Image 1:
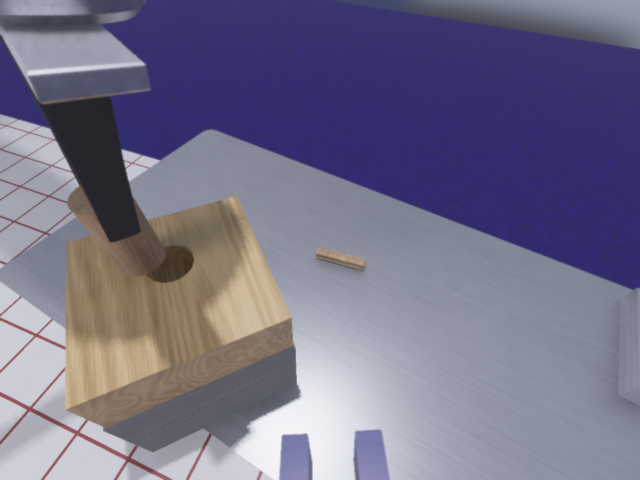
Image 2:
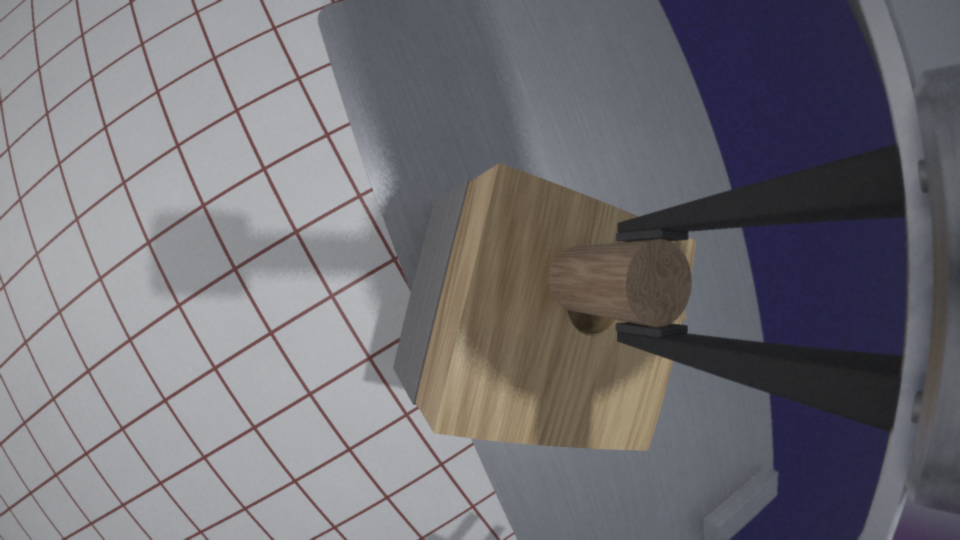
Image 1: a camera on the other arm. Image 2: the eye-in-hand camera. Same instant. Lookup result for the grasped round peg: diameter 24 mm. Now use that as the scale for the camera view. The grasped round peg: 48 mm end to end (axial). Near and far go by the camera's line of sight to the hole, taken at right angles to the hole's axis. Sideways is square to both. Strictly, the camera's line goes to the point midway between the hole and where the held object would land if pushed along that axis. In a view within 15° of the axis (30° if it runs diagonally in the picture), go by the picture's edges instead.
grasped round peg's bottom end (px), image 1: (142, 257)
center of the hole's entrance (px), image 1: (170, 262)
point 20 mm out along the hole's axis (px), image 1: (158, 239)
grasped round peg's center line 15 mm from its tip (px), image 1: (130, 241)
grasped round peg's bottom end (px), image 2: (577, 278)
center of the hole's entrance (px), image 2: (596, 302)
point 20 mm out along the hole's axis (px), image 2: (627, 306)
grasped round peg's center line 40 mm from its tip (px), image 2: (643, 282)
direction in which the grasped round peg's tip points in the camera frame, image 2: [-0.27, -0.01, 0.96]
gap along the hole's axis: 3.4 mm
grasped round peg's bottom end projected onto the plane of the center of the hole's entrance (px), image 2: (573, 278)
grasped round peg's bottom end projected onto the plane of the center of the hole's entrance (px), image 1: (145, 261)
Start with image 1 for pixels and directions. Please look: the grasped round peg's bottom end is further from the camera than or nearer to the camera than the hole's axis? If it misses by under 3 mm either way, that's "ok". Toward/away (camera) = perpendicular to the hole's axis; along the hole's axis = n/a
further
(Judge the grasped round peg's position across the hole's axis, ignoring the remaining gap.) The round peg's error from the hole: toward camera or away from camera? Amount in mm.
Away from camera, 9.1 mm.
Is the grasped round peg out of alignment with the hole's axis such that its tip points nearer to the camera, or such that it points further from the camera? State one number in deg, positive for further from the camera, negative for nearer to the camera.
0
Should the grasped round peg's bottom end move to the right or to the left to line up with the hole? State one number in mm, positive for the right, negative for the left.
10.9
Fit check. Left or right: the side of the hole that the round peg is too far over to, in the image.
Left
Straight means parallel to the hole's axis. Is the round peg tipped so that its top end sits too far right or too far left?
left
